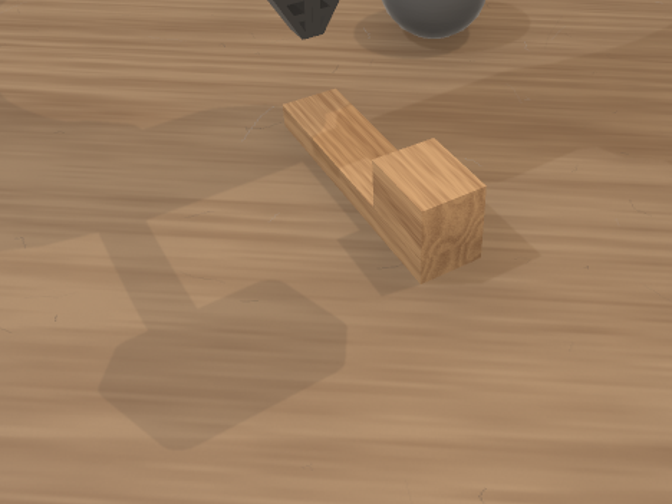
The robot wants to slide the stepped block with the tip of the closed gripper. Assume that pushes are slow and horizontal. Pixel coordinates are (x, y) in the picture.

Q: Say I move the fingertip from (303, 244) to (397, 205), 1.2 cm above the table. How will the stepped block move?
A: It slides, and turns counterclockwise by about 20° (seen from above).
